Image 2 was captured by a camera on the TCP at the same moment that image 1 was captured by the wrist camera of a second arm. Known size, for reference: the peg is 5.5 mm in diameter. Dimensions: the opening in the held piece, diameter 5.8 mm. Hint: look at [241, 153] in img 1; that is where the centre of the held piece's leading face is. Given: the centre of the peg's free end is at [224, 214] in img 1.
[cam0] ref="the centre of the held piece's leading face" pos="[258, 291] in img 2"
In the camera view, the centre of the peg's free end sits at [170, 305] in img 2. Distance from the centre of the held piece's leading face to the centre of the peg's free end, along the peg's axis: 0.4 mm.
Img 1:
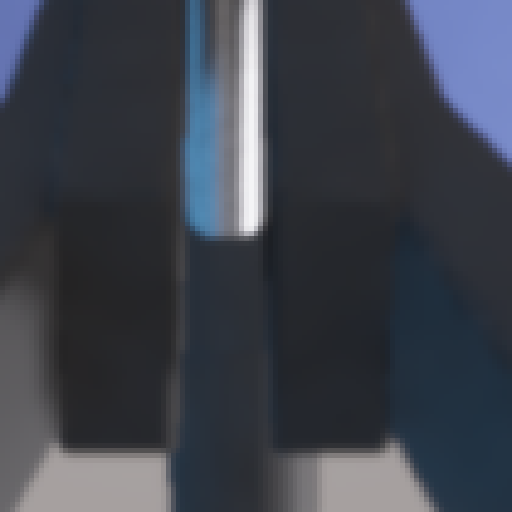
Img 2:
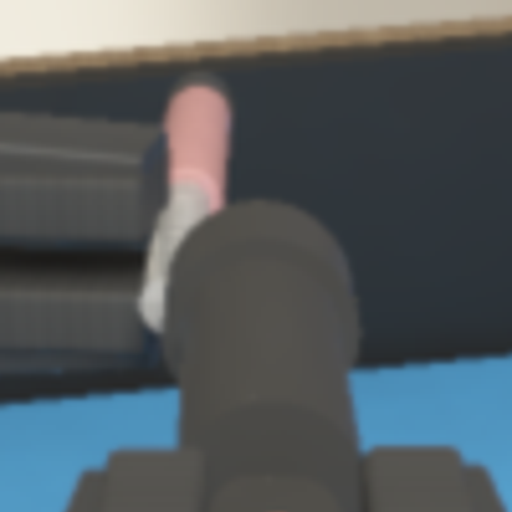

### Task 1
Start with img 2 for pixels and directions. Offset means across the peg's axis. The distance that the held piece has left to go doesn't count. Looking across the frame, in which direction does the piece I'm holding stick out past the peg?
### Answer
To the right.

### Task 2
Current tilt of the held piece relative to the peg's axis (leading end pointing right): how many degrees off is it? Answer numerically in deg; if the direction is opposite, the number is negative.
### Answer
-1.5

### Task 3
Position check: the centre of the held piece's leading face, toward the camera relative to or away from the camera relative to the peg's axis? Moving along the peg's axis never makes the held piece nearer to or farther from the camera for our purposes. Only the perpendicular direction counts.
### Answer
toward

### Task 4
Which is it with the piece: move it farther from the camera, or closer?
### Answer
Move it farther from the camera, 2.3 mm.

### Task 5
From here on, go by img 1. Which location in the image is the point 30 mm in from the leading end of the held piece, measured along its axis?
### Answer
[242, 422]

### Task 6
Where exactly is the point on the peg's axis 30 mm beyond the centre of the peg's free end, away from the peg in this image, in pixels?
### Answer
[224, 496]

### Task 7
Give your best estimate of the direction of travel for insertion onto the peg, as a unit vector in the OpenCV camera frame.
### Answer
[0.00, -0.85, -0.53]

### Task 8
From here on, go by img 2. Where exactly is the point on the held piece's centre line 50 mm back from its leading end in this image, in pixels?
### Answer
[271, 493]

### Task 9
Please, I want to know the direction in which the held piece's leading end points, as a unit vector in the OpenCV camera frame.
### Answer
[-0.04, -0.41, 0.91]

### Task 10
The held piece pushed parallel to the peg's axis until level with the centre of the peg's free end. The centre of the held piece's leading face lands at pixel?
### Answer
[258, 289]

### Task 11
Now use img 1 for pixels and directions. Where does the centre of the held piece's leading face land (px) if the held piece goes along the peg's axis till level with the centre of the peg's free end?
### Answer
[241, 150]
